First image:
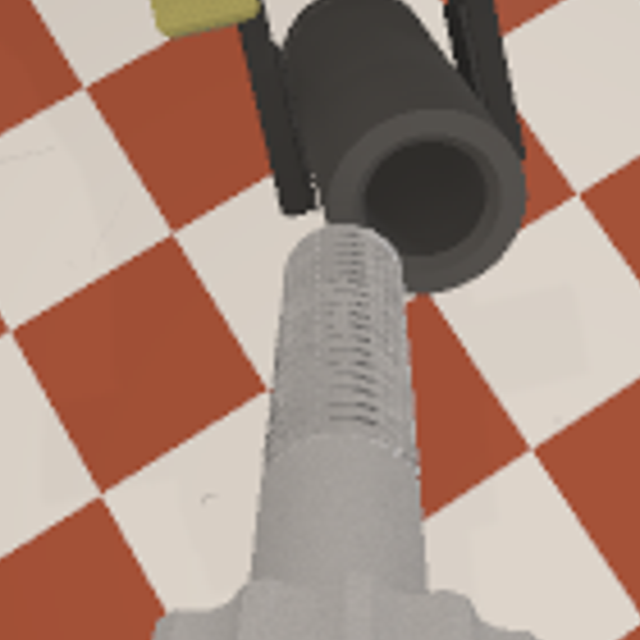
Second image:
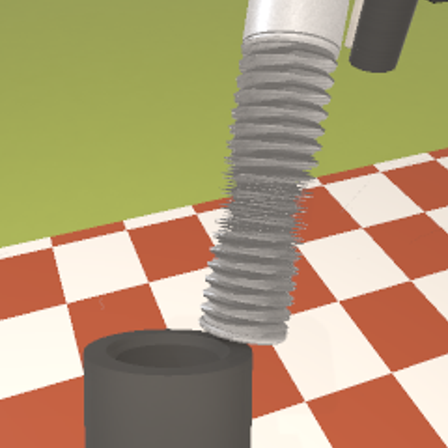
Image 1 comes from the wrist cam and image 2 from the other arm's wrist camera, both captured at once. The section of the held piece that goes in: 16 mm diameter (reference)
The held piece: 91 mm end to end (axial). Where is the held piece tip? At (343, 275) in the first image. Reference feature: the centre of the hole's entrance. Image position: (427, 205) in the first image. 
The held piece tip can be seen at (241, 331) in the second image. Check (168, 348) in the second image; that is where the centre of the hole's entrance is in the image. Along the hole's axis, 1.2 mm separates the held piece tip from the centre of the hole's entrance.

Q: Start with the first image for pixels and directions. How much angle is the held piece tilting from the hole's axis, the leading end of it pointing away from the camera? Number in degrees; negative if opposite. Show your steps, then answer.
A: Leading end at (343, 275)
50 mm back along its center line: (339, 519)
If it were straight, that would be at (418, 522)
The difference has a component of 27.9 px nearer to the camera
At about 8.4 px/mm, that's 27.9 / 8.4 = 3.3 mm
Its back end leans asin(3.3 / 50) = 4° that way, so its leading end points further from the camera
=> 4

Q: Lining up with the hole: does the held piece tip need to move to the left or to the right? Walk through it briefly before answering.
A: Leading end at (343, 275), hole at (427, 205)
Gap along the axis ≈ 1.2 mm
Pushed straight in, it lands at (342, 270)
Its miss has a component of 103.9 px to the left
Scale that way ≈ 7.55 px/mm
Offset = 103.9 / 7.55 = 13.8 mm
=> Right

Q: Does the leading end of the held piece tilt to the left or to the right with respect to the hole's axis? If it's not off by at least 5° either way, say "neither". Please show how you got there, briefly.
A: Leading end at (343, 275)
50 mm back along its center line: (339, 519)
If it were straight, that would be at (418, 522)
The difference has a component of 71.6 px to the left
At about 10.62 px/mm, that's 71.6 / 10.62 = 6.7 mm
Its back end leans asin(6.7 / 50) = 8° that way, so its leading end points to the right
=> Right

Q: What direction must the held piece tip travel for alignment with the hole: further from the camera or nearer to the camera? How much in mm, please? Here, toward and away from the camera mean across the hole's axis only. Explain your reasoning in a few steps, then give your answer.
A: The first image: leading end at (343, 275), hole at (427, 205)
The second image: leading end at (241, 331), hole at (168, 348)
Let g be the gap along the axis, d the offset away from the first image's camera, and s the offset to the right in the first image
s ≈ -13.8 mm
In the first image it looks 3.4 mm out along the axis: 0.46 g + 0.88 d + 0.08 s = 3.4
In the second image it looks 3.0 mm out along the axis: 0.96 g + 0.26 d - 0.04 s = 3.0
Solving: g = 1.4 mm, d = 4.4 mm
=> Nearer, 4.4 mm
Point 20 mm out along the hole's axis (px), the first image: (463, 276)
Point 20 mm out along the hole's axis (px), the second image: (168, 224)
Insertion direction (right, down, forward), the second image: [0.00, 1.00, 0.10]
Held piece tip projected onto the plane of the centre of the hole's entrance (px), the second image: (241, 338)
